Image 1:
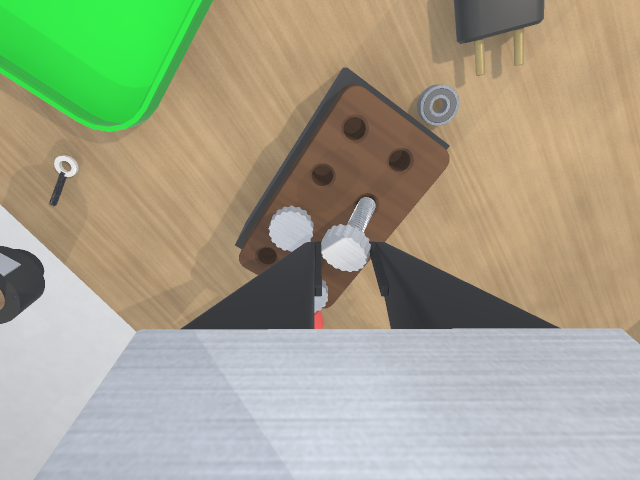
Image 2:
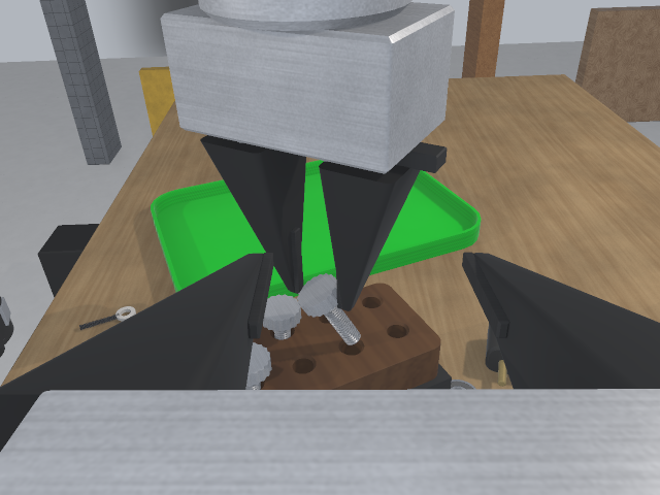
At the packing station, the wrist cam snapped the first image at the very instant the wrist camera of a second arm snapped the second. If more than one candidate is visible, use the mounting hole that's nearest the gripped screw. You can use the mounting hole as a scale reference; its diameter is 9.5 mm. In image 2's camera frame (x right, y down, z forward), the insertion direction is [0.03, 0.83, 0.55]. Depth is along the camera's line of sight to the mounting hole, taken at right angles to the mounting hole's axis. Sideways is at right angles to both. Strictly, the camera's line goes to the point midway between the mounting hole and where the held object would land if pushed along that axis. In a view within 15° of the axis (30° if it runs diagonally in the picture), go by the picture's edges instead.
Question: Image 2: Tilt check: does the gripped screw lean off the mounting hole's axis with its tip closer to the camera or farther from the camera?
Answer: Farther

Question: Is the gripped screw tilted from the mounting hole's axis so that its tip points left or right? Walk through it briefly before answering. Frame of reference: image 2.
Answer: Tip at (353, 338)
30 mm back along its center line: (320, 295)
If it were straight, that would be at (352, 286)
The difference has a component of 32.3 px left
At about 2.33 px/mm, that's 32.3 / 2.33 = 13.9 mm
Its back end leans asin(13.9 / 30) = 28° that way, so its tip points right
Answer: Right

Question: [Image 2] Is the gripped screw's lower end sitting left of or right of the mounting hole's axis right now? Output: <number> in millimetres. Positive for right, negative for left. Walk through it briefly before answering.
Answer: Tip at (353, 338), mounting hole at (351, 346)
Gap along the axis ≈ 3.2 mm
Pushed straight in, it lands at (353, 343)
Its miss has a component of 1.9 px right
Scale that way ≈ 2.17 px/mm
Offset = 1.9 / 2.17 = 0.9 mm
Answer: 0.9
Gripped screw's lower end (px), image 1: (367, 204)
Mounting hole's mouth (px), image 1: (366, 205)
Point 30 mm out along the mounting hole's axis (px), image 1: (375, 232)
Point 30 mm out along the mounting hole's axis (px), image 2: (350, 294)
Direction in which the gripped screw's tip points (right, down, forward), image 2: [0.49, 0.70, 0.53]
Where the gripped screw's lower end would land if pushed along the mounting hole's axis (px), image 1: (366, 201)

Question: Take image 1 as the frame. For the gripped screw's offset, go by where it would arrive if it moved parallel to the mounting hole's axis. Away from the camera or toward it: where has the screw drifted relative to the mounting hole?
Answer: Toward it
